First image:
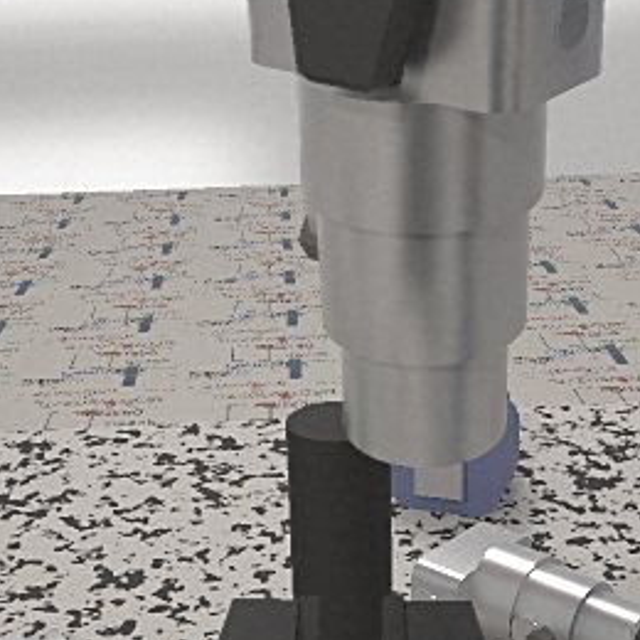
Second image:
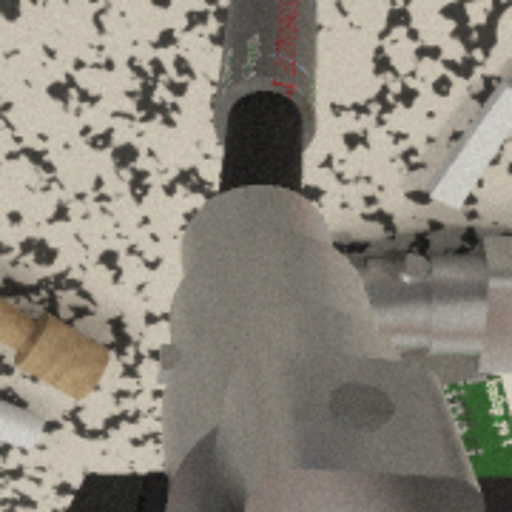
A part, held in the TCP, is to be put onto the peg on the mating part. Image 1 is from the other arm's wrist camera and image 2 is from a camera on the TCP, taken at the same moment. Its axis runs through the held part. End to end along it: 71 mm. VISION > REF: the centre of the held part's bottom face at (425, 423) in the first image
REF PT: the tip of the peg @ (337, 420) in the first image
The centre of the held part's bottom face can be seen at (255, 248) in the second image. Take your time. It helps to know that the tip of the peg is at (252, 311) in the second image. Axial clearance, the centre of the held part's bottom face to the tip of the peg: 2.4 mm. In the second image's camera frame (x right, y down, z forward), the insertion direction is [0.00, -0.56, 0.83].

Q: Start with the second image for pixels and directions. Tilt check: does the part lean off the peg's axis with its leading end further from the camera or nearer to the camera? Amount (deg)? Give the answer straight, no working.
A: 4.4 degrees further

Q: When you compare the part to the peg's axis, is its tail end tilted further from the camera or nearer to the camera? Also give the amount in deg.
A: 4.4 degrees nearer

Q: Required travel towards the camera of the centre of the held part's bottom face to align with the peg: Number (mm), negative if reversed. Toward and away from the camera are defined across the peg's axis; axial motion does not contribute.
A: -15
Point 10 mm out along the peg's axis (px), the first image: (336, 357)
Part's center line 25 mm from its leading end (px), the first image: (423, 265)
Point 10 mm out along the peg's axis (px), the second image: (249, 353)
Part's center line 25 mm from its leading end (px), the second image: (275, 349)
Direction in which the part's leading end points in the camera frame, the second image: [-0.15, -0.50, 0.85]
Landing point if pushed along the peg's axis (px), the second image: (256, 239)
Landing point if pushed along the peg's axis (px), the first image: (425, 438)

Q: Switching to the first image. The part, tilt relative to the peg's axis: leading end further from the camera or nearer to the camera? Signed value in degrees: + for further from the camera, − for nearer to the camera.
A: 9.4
